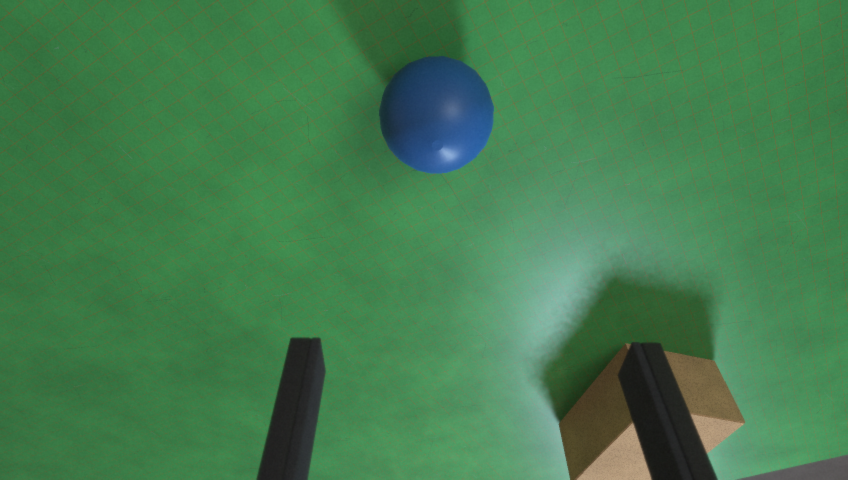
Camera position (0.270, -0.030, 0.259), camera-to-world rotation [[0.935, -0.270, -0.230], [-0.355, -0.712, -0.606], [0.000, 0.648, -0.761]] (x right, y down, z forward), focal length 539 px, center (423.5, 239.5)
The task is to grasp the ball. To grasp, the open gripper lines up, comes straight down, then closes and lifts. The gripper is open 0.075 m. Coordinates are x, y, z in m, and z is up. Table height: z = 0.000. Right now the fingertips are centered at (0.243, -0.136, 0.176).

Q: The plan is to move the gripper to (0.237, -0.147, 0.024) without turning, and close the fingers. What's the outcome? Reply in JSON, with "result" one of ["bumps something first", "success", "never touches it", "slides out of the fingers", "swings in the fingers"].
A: {"result": "success"}

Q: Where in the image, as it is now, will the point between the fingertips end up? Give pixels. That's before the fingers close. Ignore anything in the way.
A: (445, 114)

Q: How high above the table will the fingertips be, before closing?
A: 0.024 m
